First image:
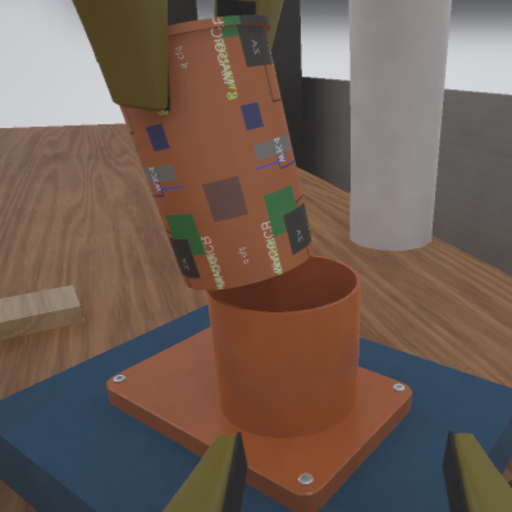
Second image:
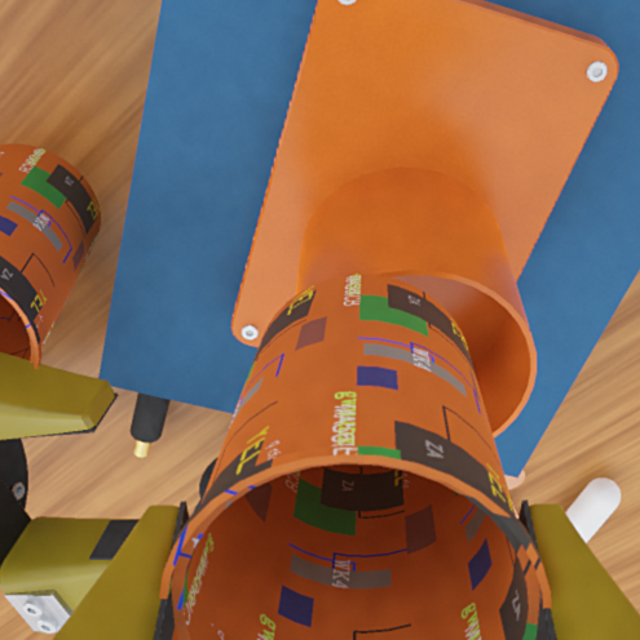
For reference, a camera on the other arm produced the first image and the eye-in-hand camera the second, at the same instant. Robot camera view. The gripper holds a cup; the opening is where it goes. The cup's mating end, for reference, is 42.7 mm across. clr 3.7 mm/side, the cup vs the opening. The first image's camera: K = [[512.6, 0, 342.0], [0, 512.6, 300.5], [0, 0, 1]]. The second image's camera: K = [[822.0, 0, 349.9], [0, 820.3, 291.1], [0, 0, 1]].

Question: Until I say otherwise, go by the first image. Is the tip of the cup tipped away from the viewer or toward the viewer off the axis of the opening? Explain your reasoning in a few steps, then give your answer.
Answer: If it were straight, the cup would be seen about 69° from end-on
It's seen about 74° from end-on
Its rear end leans 74 - 69 = 5° away from the viewer, so its tip points toward the viewer
Final answer: toward

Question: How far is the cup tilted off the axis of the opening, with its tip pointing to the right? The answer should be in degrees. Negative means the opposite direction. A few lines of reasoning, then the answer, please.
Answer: Tip at (250, 263)
50 mm back along its center line: (202, 101)
If it were straight, that would be at (237, 97)
The difference has a component of 36.2 px to the left
At about 3.58 px/mm, that's 36.2 / 3.58 = 10.1 mm
Its rear end leans asin(10.1 / 50) = 12° that way, so its tip points to the right
Final answer: 12

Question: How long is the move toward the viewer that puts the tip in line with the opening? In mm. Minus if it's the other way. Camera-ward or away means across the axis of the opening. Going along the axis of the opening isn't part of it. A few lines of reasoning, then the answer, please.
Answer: The first image: tip at (250, 263), opening at (284, 279)
The second image: tip at (362, 375), opening at (411, 375)
Let g be the gap along the axis, d the offset away from the first image's camera, and s the offset to the right in the first image
s ≈ -11.0 mm
In the first image it looks 5.8 mm out along the axis: 0.92 g + 0.39 d + 0.01 s = 5.8
In the second image it looks -9.5 mm across the axis (right is positive): 0.94 d + 0.35 s = -9.5
Solving: g = 9.0 mm, d = -6.0 mm
Final answer: -6.0

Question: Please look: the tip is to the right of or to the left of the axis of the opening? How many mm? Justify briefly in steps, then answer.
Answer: Tip at (250, 263), opening at (284, 279)
Gap along the axis ≈ 9.0 mm
Pushed straight in, it lands at (252, 288)
Its miss has a component of 32.8 px to the left
Scale that way ≈ 2.98 px/mm
Offset = 32.8 / 2.98 = 11.0 mm
Final answer: 11.0 mm left
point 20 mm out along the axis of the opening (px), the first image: (282, 223)
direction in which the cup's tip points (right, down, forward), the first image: [0.20, 0.90, 0.38]
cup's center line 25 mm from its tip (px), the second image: (360, 442)
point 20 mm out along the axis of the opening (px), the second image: (417, 441)
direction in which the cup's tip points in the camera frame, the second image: [0.03, -0.36, 0.93]
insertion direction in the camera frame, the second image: [0.01, -0.55, 0.83]
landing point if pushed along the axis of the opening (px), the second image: (362, 347)

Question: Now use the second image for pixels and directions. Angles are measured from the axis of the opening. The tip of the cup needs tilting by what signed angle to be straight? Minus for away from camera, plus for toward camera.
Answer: +12°
